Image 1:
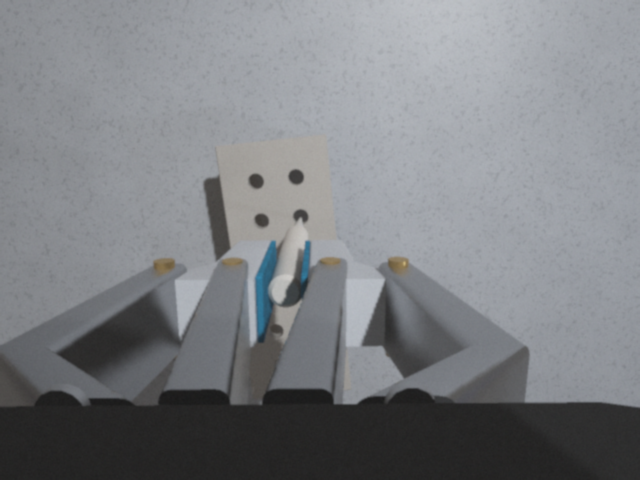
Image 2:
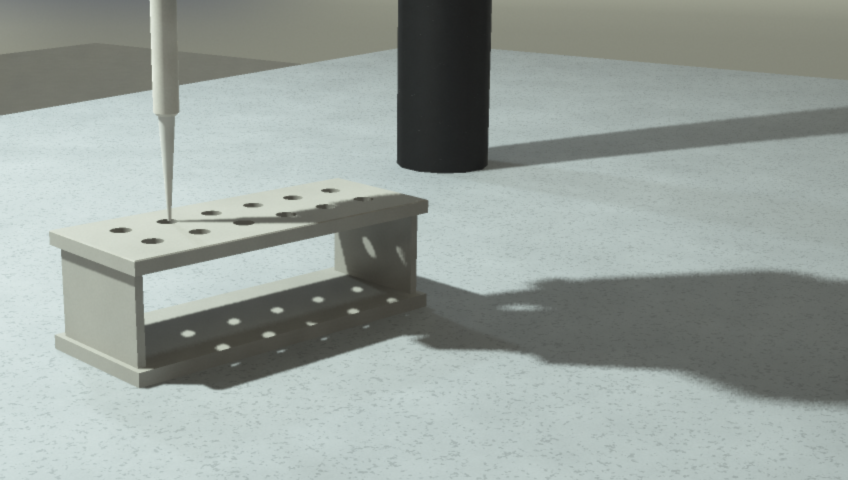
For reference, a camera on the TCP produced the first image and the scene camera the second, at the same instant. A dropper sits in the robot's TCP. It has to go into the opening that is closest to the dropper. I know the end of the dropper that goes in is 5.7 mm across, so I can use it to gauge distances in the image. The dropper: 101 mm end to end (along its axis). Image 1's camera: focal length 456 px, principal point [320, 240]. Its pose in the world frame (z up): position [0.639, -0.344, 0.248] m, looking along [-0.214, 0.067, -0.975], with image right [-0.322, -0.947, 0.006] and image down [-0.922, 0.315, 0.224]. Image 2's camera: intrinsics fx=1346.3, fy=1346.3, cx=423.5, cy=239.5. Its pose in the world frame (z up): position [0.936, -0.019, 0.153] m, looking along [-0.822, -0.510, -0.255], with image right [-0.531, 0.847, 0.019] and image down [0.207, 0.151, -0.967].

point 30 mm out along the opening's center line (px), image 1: [297, 230]
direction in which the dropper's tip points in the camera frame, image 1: [0.00, -0.23, 0.97]
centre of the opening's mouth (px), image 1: [300, 217]
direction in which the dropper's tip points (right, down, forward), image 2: [-0.02, 0.97, 0.25]
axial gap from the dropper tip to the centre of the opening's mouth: 0.0 cm
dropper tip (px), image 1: [300, 218]
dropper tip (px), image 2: [169, 220]
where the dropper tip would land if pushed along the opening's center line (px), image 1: [300, 218]
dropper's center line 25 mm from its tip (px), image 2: [167, 148]
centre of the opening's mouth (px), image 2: [167, 221]
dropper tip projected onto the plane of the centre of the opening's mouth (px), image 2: [169, 221]
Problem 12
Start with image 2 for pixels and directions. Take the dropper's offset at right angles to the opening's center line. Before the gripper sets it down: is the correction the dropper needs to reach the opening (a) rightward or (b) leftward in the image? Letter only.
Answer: b
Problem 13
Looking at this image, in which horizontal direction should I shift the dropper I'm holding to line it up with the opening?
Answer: To the left.
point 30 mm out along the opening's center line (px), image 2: [164, 134]
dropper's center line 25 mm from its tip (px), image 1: [298, 229]
